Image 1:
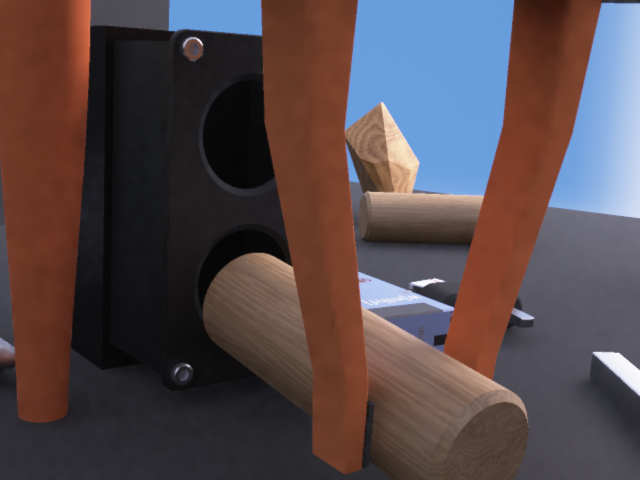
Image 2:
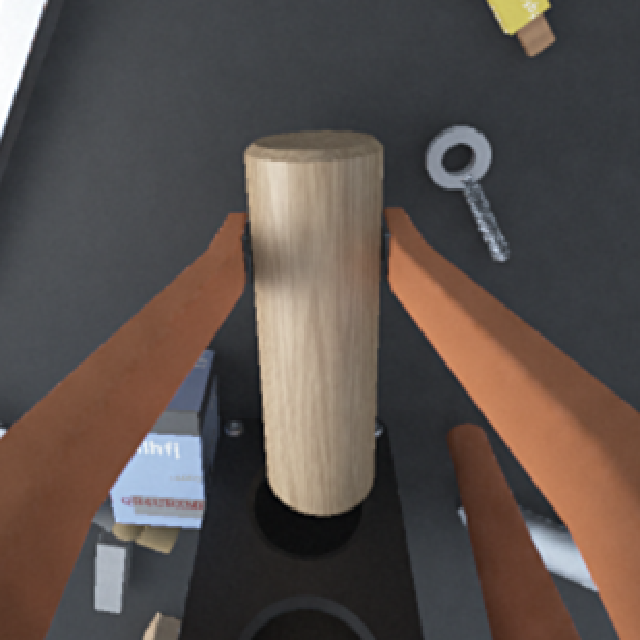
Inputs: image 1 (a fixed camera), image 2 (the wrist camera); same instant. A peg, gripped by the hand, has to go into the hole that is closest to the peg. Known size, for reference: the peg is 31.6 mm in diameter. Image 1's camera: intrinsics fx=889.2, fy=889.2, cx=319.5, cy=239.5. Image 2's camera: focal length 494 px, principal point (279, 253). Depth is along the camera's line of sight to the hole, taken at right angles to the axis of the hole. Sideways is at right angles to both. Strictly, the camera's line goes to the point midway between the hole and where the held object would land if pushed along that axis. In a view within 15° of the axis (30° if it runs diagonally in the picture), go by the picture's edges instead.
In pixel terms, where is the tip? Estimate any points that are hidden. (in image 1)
(245, 299)

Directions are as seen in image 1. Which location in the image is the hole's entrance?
(246, 282)

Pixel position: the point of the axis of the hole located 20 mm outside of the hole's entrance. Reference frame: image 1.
(282, 297)

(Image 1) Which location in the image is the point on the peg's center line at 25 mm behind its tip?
(291, 330)

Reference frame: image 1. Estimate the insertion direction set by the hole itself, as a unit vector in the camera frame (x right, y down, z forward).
[-0.60, -0.18, 0.78]

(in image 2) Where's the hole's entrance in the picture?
(307, 498)

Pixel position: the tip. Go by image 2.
(320, 474)

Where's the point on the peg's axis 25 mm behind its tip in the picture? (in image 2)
(319, 408)

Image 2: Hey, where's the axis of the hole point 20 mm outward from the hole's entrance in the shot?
(305, 453)

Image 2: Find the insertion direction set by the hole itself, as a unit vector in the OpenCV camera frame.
[0.06, 0.88, 0.48]

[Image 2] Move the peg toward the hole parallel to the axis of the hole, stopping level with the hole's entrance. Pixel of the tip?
(320, 487)

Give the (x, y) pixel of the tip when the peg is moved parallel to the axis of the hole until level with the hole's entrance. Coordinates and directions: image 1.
(234, 295)

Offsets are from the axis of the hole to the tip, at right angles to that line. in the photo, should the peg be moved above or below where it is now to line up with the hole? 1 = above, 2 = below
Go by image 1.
1

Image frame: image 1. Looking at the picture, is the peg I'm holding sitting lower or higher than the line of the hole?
lower

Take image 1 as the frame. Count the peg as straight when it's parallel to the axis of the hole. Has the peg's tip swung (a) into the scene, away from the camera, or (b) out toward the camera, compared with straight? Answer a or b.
b

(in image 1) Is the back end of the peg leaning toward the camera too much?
No

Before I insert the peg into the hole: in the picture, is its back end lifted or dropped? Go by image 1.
Dropped

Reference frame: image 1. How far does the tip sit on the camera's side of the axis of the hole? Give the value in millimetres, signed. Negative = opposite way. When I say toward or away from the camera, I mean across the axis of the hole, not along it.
+2

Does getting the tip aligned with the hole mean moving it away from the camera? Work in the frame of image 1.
yes

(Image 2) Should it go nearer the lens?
Yes

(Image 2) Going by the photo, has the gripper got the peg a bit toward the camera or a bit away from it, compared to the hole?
A bit away from the camera, 4 mm.
